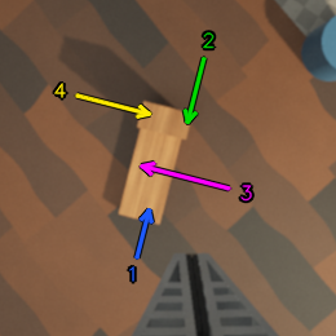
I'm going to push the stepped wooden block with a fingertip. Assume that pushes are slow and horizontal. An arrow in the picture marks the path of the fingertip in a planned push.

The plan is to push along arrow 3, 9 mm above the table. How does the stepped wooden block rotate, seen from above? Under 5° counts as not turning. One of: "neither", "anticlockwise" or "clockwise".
clockwise

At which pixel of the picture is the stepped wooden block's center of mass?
(157, 148)

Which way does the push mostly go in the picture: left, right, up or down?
left

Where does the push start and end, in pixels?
From (228, 188) to (142, 166)
